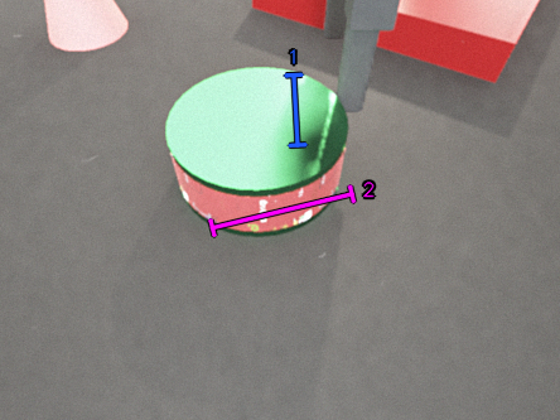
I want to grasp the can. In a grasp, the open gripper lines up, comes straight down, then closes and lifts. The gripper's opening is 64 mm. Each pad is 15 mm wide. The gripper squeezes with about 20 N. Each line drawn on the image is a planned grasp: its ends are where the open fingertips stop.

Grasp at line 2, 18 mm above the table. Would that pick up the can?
No
